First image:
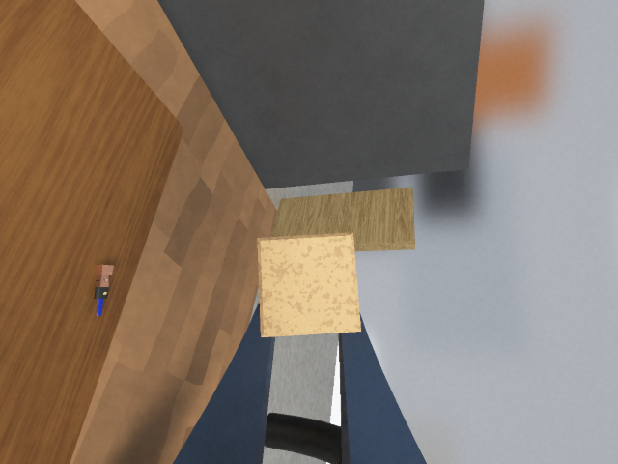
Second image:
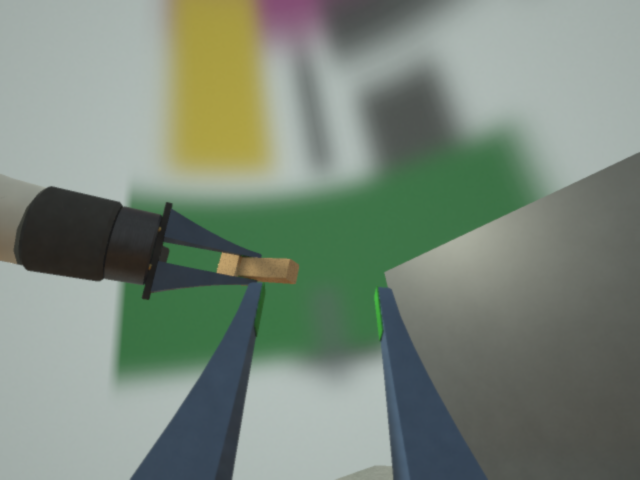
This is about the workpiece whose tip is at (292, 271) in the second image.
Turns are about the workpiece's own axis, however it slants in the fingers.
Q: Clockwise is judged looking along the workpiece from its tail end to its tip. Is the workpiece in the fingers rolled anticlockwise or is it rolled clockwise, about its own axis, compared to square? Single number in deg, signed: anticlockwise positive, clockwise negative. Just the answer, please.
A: +6
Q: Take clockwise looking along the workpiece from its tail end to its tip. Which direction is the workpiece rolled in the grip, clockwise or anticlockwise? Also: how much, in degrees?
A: anticlockwise, 6°
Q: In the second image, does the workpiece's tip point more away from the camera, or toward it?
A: toward
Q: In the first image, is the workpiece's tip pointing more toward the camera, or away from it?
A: away
